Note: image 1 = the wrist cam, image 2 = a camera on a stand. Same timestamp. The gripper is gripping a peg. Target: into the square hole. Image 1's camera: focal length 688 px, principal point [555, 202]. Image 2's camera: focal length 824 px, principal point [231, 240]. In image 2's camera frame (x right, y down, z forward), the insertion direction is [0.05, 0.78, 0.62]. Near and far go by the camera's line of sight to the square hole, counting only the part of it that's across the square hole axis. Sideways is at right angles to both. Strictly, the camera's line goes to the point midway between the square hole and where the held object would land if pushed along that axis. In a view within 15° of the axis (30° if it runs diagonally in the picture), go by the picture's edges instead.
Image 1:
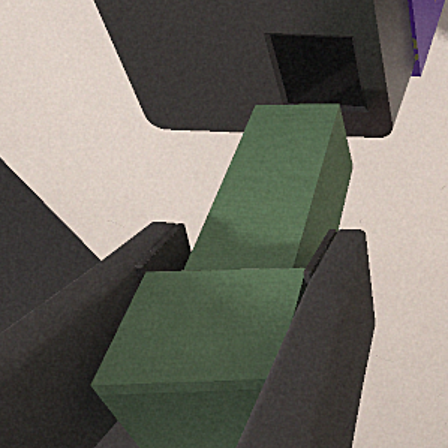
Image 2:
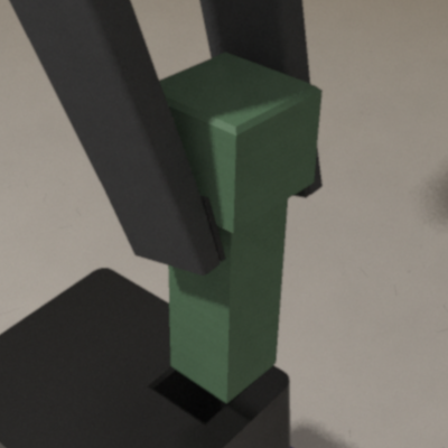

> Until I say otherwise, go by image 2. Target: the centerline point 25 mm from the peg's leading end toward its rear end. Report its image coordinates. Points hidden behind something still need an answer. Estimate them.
[225, 287]
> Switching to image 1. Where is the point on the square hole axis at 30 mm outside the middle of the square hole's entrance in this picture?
[277, 149]
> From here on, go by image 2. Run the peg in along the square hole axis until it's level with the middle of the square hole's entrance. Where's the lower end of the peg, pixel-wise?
[226, 399]
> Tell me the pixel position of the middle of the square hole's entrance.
[203, 381]
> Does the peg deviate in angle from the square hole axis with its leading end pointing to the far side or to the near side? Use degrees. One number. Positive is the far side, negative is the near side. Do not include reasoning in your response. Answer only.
-2
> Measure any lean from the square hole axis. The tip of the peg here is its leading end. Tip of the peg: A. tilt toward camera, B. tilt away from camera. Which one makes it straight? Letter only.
B
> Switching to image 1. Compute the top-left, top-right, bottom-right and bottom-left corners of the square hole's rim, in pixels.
[268, 36], [350, 39], [363, 108], [287, 105]
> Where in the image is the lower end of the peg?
[306, 135]
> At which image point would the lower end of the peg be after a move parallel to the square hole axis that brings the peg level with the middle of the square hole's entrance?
[321, 105]
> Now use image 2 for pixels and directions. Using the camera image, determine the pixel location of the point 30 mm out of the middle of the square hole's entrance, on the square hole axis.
[194, 297]
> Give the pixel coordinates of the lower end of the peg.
[223, 365]
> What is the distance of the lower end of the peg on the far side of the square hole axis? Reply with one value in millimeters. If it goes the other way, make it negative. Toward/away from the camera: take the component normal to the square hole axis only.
-7.1
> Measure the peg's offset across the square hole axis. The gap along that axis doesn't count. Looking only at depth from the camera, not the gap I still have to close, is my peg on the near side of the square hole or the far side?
It's on the near side.
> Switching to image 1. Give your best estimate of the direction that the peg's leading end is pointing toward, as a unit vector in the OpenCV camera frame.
[-0.06, -0.69, 0.73]
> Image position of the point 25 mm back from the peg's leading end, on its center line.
[283, 209]
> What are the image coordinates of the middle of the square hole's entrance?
[317, 74]
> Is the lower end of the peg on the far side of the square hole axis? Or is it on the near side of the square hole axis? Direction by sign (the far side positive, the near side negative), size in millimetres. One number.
+8.1
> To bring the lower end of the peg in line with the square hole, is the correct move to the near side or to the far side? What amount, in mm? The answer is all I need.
near side, 8.1 mm
